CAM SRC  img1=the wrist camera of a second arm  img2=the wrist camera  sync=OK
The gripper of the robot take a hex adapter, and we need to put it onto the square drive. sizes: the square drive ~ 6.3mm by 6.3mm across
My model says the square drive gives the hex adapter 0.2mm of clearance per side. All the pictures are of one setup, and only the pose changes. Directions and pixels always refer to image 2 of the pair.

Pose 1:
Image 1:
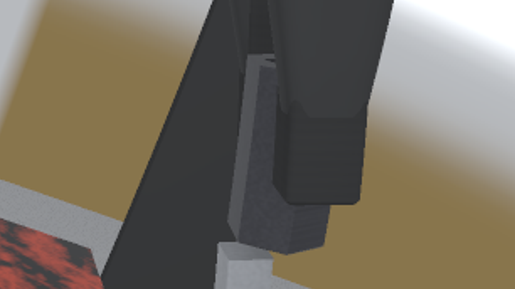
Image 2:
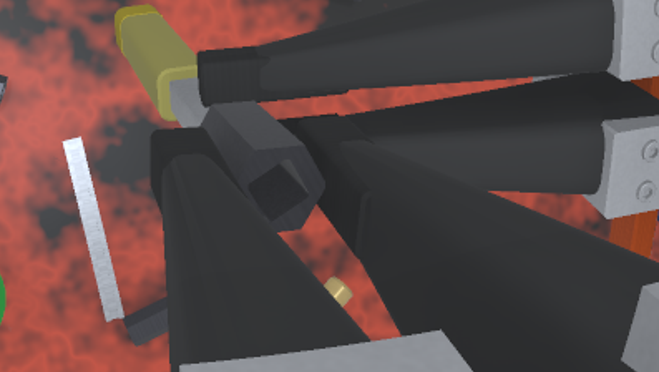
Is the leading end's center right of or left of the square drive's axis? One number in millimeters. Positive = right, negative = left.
-1

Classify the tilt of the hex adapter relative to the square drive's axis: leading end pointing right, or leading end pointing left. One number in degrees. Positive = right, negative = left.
0

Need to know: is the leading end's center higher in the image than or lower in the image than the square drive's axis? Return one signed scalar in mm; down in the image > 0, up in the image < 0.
-4

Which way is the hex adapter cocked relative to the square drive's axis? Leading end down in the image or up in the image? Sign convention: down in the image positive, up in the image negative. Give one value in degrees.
3

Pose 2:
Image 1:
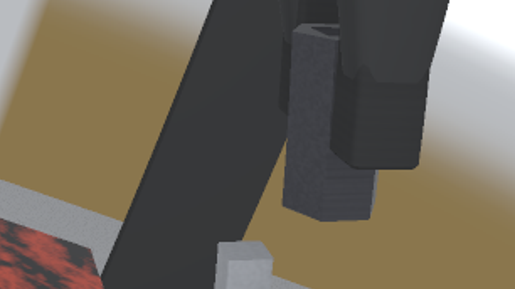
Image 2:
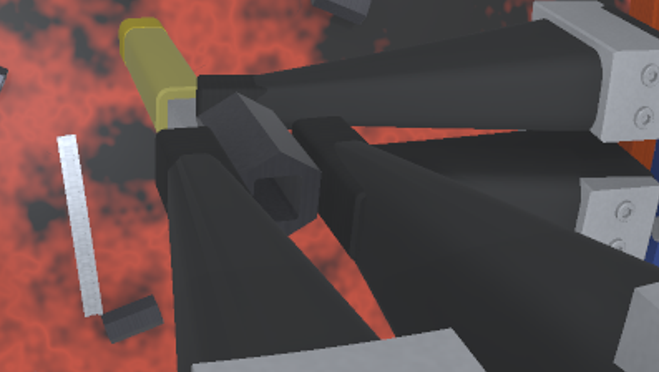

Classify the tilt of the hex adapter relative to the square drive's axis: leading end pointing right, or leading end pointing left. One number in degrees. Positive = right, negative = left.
0

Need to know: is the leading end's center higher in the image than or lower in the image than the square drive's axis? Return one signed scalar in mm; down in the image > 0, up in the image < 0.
-12

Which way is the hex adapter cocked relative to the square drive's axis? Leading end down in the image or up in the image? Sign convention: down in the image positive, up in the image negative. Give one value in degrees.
-1

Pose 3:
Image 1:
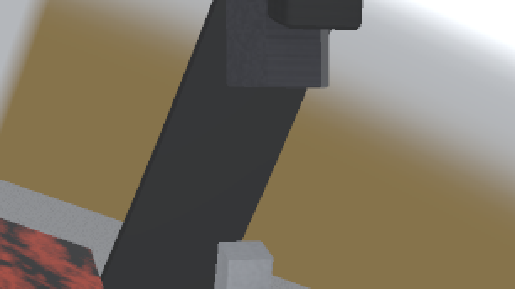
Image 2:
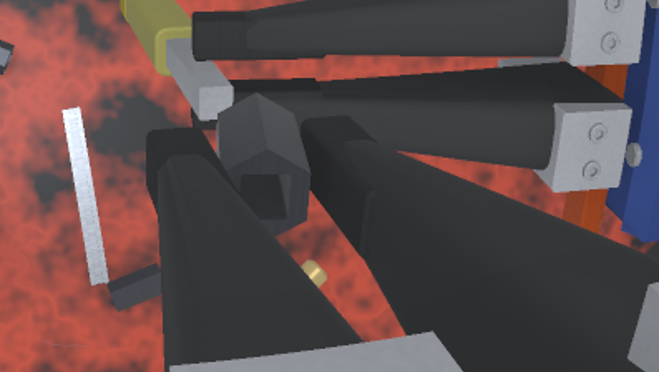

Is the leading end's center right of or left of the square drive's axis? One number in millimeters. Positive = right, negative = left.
1

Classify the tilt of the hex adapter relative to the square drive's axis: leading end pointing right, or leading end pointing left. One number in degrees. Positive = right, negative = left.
12

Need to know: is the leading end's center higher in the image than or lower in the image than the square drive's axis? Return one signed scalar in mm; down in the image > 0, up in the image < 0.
-3

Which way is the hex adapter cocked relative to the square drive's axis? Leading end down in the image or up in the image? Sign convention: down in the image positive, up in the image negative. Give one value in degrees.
0

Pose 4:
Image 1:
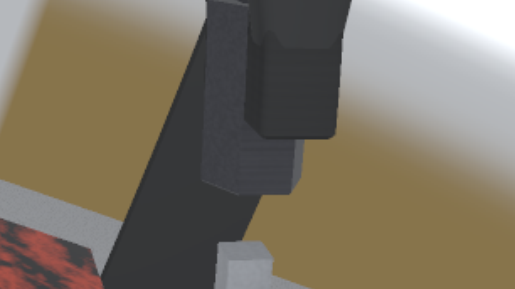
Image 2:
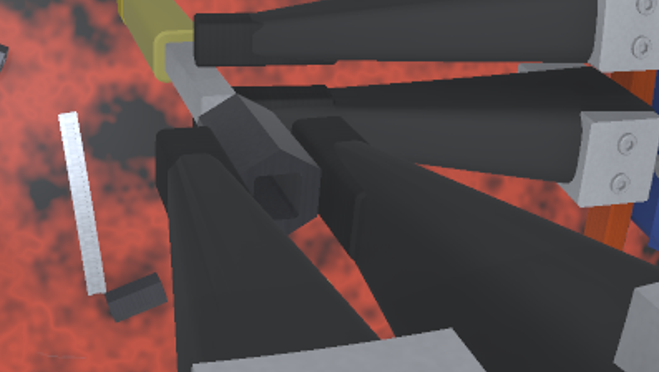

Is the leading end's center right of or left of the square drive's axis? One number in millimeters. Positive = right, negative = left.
0

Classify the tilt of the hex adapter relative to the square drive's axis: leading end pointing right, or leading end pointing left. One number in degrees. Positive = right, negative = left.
0

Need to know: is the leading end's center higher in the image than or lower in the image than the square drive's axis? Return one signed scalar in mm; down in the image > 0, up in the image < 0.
0

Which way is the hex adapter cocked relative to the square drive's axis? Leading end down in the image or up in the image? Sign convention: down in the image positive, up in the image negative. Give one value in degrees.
0
